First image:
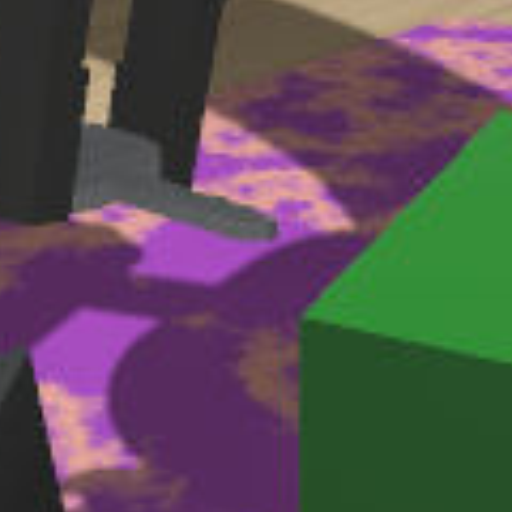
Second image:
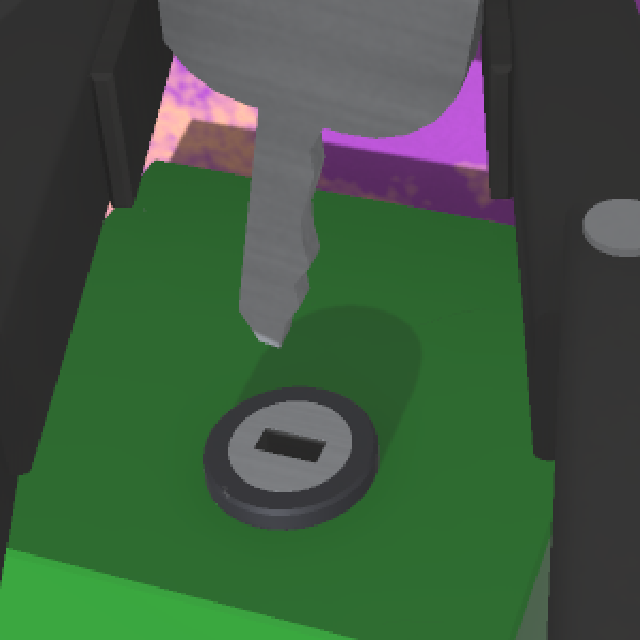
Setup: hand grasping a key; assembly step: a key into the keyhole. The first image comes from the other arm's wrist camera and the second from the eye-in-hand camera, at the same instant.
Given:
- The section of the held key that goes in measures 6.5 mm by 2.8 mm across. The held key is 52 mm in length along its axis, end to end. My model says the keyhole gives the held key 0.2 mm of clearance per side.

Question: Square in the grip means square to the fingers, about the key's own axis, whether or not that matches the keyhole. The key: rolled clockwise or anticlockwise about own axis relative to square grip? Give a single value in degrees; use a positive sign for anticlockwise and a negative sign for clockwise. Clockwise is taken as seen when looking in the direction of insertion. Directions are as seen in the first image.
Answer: -16
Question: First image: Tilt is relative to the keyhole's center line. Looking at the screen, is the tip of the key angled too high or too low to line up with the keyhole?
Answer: Too low
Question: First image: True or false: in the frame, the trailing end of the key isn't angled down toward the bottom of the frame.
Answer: True
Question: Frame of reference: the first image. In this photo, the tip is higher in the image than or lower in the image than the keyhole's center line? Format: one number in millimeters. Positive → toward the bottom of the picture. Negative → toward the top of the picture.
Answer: -6.3
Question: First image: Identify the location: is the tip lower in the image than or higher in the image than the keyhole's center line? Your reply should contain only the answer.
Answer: Higher
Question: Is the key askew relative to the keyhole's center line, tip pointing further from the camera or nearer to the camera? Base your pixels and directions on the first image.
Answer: Nearer
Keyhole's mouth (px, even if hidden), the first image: (406, 308)
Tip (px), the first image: (273, 230)
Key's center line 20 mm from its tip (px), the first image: (158, 194)
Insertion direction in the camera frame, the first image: [0.94, 0.17, -0.29]
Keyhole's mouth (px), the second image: (290, 445)
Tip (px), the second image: (275, 334)
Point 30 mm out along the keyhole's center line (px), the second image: (266, 207)
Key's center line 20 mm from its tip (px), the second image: (295, 162)
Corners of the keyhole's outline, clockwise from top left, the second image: (265, 427), (327, 441), (316, 463), (253, 449)
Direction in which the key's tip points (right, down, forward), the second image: [-0.16, 0.81, 0.57]
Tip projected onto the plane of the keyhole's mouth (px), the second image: (291, 492)
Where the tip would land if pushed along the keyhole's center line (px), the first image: (415, 260)
